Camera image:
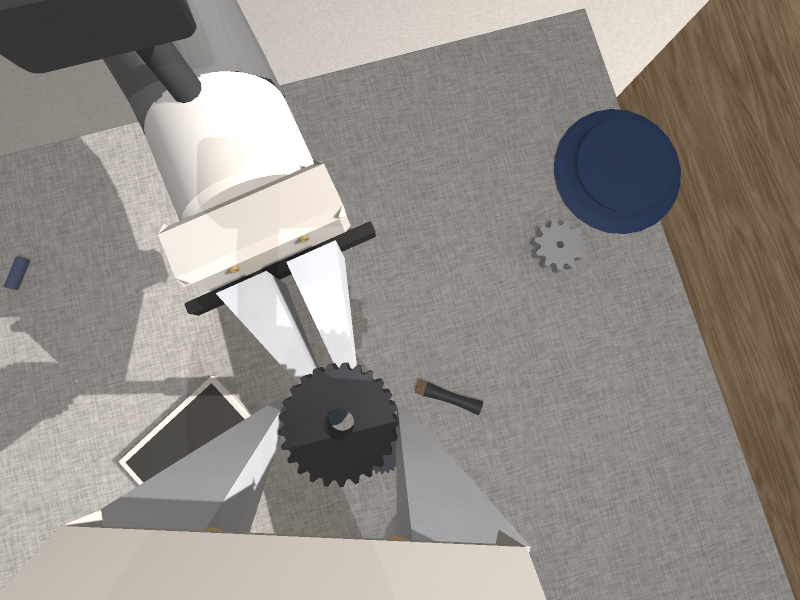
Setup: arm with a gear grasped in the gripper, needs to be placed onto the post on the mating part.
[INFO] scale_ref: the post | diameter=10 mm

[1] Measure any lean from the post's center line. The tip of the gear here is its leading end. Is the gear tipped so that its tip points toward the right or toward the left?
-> Its tip points toward the left.
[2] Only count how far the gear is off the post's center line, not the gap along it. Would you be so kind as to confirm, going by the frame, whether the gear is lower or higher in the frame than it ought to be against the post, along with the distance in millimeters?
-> Lower, 0.6 mm
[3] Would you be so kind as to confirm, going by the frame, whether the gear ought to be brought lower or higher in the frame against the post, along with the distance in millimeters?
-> Higher, 0.6 mm
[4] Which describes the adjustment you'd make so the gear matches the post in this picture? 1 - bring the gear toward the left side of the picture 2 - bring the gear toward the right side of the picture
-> 1
